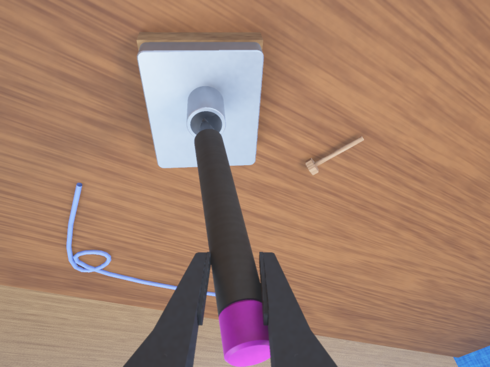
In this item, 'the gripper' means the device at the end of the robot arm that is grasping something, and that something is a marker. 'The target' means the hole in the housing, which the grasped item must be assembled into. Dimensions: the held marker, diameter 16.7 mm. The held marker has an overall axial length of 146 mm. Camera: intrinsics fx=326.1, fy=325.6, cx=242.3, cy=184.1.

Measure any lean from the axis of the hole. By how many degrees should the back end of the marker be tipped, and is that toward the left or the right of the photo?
5°, toward the left.

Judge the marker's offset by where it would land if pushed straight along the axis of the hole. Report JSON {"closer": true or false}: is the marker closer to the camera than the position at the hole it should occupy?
{"closer": true}

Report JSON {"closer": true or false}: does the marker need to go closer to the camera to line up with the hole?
{"closer": false}

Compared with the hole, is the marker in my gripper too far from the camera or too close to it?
It's too close to the camera.

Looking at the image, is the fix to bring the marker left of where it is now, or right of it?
The fix is to bring it right.

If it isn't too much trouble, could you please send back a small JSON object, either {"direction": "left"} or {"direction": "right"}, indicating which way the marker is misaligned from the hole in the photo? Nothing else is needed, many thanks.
{"direction": "left"}

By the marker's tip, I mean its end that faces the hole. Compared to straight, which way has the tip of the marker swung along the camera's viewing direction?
Away from the camera
